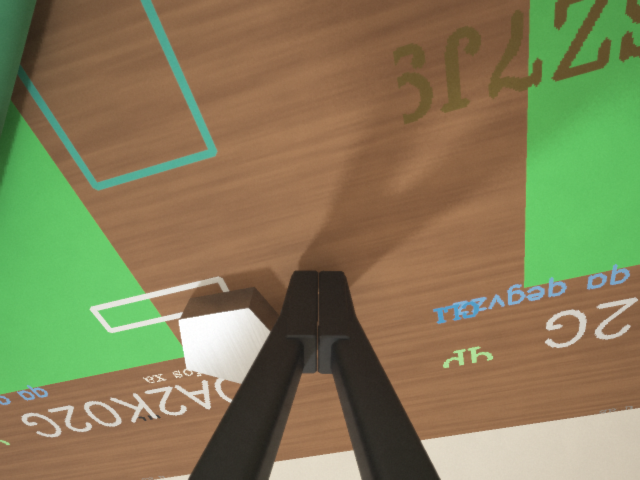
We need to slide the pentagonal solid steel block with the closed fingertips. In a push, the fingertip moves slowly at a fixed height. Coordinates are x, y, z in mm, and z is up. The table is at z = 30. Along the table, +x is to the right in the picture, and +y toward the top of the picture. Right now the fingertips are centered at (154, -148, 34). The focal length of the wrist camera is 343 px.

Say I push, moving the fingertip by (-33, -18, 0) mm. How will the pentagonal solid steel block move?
It slides, and turns counterclockwise by about 25° (seen from above).
